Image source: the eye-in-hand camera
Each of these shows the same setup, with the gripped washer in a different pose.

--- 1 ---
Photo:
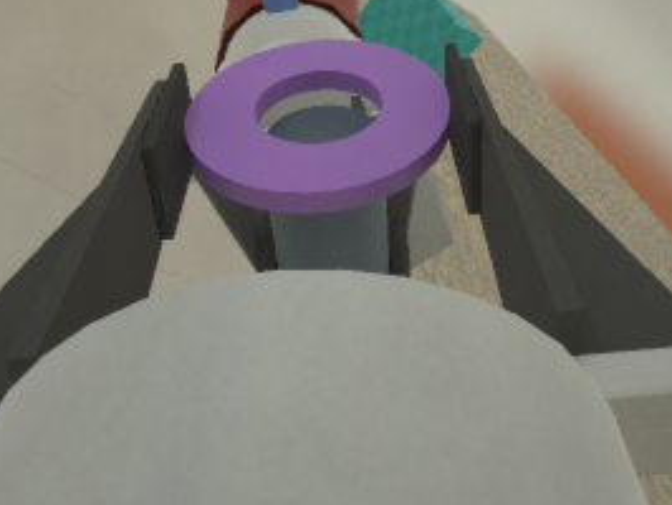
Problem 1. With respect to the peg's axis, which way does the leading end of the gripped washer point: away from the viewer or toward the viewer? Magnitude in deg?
0 degrees

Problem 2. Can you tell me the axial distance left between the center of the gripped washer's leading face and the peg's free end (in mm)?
4.2 mm

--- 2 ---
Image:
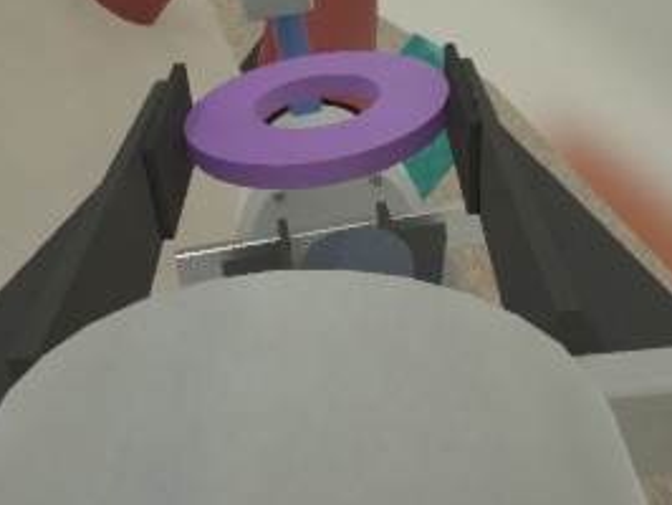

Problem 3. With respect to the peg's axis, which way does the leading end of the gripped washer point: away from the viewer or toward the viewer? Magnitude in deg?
toward, 6 degrees

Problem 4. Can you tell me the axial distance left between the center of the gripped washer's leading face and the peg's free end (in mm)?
37.9 mm
